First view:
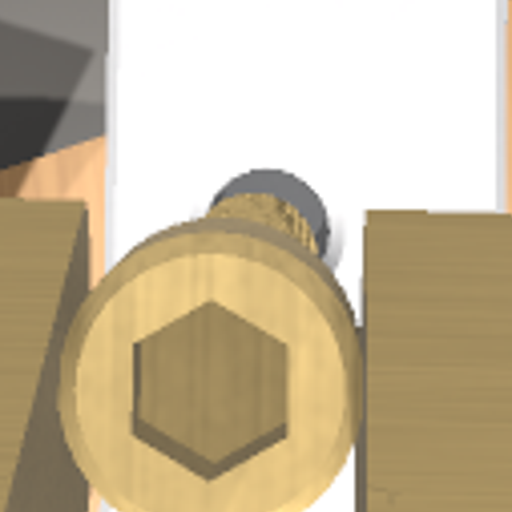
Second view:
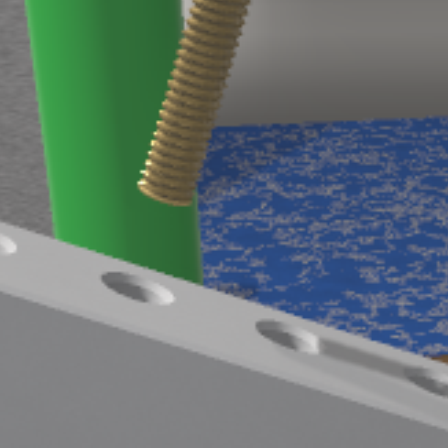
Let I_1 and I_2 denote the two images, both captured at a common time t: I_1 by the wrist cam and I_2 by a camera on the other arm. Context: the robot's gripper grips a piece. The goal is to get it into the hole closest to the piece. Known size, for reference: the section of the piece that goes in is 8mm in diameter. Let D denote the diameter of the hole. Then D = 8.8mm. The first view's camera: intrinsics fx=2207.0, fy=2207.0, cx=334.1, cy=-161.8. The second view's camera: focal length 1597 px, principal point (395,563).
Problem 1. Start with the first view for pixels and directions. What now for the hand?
It's lined up and straight, so guide it straight in.
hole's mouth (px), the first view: (266,232)
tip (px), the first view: (254,254)
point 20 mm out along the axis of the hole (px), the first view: (256,265)
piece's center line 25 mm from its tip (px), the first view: (237,305)
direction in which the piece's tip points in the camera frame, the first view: [0.00, 0.08, 1.00]
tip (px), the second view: (164,196)
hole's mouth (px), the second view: (137,288)
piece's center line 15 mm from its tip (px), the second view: (194,93)
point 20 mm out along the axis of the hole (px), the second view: (176,156)
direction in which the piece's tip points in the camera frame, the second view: [-0.33, 0.85, 0.41]
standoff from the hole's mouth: 14 mm
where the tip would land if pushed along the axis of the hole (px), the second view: (138,287)
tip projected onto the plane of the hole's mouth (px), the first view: (261,232)
